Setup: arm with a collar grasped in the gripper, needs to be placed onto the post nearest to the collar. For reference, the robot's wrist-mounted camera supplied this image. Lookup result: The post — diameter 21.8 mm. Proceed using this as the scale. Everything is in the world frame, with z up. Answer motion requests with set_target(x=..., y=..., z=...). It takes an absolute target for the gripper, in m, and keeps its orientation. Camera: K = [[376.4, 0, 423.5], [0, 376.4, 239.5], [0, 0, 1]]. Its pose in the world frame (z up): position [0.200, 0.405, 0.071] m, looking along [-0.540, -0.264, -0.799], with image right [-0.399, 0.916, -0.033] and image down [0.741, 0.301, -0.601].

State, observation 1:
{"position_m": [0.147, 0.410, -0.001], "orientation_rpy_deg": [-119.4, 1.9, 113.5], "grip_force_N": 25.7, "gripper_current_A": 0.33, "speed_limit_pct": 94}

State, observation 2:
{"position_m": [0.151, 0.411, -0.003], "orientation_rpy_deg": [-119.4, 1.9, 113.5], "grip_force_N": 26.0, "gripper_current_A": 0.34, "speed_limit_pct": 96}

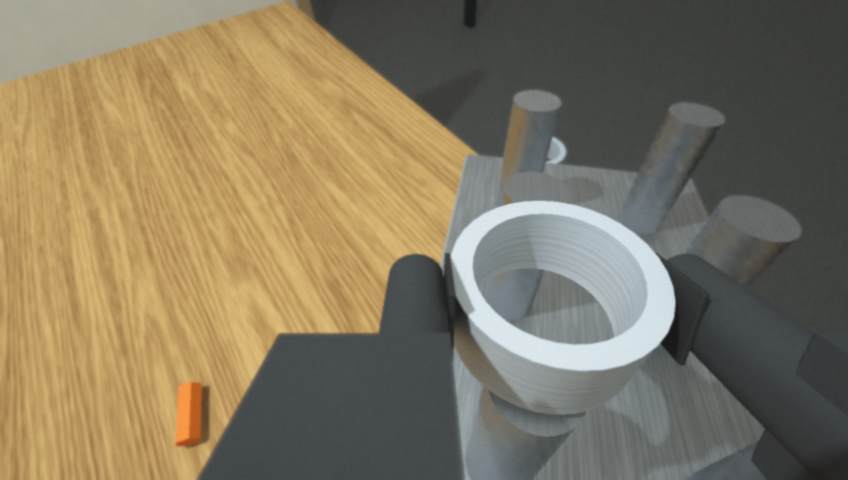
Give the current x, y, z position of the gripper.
[0.151, 0.411, -0.003]
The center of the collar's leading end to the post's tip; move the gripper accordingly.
set_target(x=0.165, y=0.414, z=-0.003)
